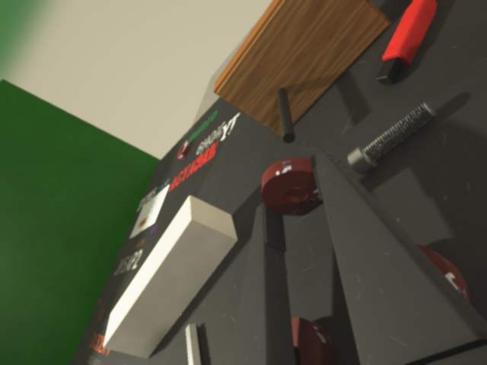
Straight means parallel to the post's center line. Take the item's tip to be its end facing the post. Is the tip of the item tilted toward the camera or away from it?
toward

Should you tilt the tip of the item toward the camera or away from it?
away

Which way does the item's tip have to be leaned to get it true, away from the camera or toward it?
Away

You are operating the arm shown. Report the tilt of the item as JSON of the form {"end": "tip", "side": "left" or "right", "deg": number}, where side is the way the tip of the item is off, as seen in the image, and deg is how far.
{"end": "tip", "side": "right", "deg": 4}

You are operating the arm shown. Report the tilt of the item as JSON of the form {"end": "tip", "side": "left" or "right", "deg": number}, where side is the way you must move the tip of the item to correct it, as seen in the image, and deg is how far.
{"end": "tip", "side": "left", "deg": 4}

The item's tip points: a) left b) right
b
